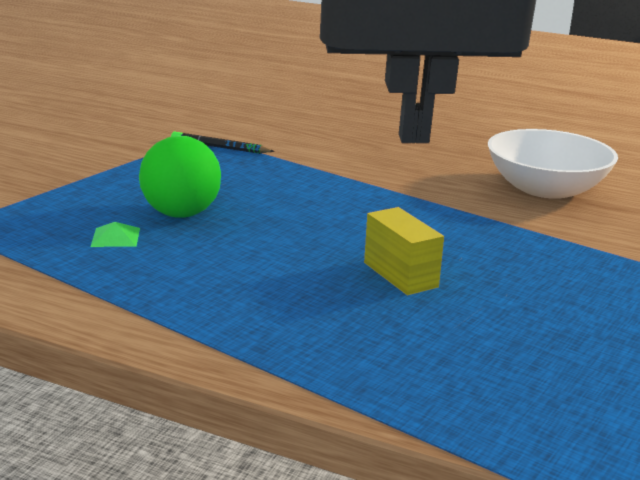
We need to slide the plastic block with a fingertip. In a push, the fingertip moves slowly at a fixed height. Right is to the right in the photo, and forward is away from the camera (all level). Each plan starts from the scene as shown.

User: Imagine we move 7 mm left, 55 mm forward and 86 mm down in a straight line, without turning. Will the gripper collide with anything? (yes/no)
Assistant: yes

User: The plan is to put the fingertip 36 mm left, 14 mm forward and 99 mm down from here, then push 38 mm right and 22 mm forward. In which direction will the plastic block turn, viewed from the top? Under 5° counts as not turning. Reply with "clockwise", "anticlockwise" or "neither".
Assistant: clockwise
